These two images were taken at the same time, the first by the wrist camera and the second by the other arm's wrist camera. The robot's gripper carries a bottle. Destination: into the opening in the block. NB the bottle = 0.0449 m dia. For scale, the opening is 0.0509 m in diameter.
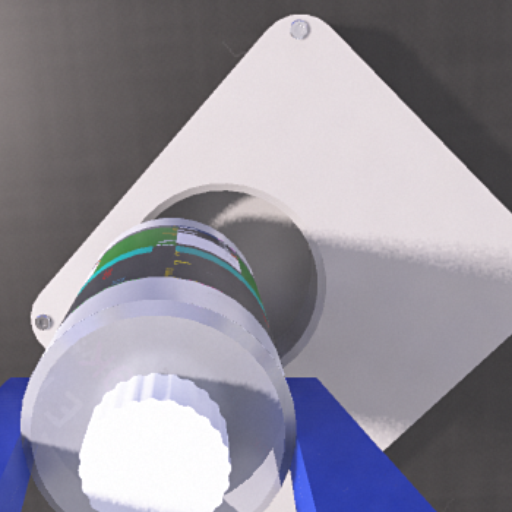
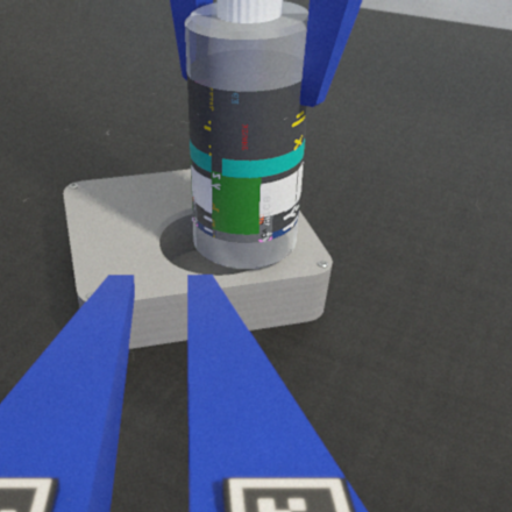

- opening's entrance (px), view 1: [221, 289]
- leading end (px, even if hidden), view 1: [172, 302]
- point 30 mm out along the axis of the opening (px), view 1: [219, 318]
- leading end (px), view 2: [244, 241]
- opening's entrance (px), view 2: [215, 238]
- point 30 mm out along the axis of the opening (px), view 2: [217, 178]
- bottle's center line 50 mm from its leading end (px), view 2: [246, 135]
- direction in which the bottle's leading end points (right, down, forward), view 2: [0.04, 0.79, 0.62]
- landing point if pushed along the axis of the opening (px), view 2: [244, 244]
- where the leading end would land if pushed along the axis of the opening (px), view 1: [172, 301]

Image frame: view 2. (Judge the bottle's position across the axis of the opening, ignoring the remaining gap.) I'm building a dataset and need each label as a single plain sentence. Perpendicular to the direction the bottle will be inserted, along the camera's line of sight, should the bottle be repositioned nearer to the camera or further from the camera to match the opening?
It should be repositioned further from the camera.

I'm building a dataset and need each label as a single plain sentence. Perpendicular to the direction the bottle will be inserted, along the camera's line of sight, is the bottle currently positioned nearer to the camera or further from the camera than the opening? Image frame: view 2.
It is positioned nearer to the camera.

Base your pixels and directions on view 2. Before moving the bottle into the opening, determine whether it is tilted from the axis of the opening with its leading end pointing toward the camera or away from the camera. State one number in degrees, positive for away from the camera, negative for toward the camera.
-1

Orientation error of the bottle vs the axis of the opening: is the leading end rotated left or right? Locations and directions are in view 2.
right

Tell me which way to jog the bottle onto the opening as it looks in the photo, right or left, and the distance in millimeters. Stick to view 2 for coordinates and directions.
Left, 12.9 millimeters

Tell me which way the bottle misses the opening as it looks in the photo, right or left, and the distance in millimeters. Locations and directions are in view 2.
Right, 12.9 millimeters

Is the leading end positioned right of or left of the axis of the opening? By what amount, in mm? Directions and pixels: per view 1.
left, 13.0 mm
